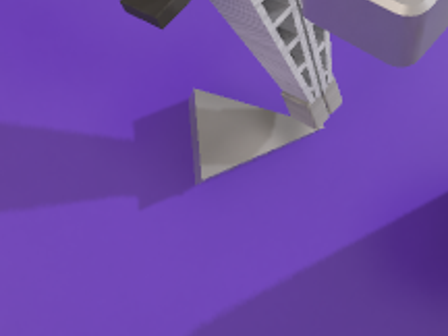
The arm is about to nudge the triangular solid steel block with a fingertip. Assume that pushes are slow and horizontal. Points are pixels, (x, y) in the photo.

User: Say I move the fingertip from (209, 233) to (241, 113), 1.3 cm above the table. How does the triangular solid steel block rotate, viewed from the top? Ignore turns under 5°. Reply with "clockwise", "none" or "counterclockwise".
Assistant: clockwise
